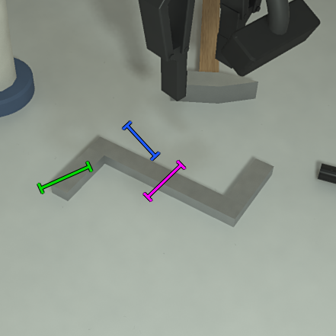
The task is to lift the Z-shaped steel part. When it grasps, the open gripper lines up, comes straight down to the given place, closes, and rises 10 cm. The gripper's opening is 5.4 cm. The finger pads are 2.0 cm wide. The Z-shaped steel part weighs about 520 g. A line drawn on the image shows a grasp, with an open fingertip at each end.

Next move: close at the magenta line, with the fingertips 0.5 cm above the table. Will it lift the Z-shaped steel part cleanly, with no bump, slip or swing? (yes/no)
yes
